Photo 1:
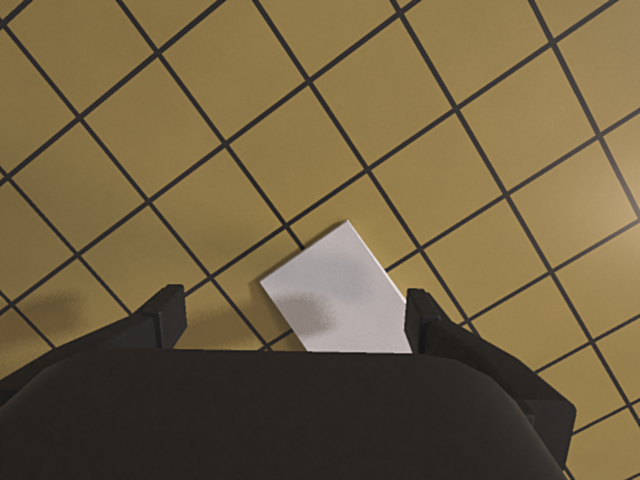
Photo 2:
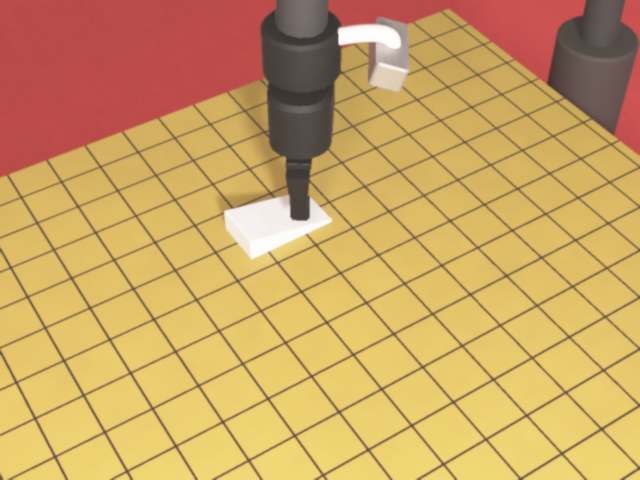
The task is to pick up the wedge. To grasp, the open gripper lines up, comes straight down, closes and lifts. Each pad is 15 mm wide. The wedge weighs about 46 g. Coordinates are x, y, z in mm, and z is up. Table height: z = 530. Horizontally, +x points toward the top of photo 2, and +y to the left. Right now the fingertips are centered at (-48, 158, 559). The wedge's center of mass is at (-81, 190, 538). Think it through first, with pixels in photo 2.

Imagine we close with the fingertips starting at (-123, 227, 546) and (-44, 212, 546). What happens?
Open fingertips: (224, 251) and (245, 189)
Their height above the table: 16 mm
Way in: clear.
The fingers overlap it by 6 mm from their tips.
They meet a corner or a slope.
That's too steep for friction to hold.
Answer: It slips out as the fingers close.
